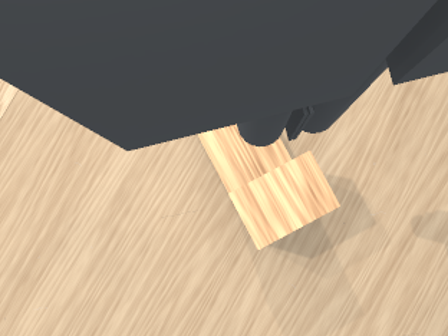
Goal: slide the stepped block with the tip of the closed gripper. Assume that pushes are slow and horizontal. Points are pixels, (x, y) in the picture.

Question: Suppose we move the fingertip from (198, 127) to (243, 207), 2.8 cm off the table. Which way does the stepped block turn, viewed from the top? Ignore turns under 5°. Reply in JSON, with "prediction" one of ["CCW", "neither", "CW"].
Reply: {"prediction": "CCW"}
